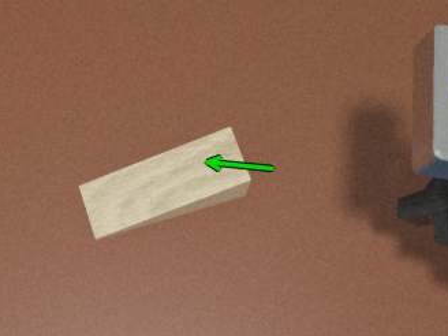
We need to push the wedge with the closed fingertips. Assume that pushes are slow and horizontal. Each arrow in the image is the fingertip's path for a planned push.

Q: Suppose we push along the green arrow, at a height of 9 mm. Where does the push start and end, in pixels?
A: From (271, 168) to (208, 162)

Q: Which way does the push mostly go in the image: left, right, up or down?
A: left

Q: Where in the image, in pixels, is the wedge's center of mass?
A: (183, 180)

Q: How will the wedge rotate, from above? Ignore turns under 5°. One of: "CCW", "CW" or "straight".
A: CCW
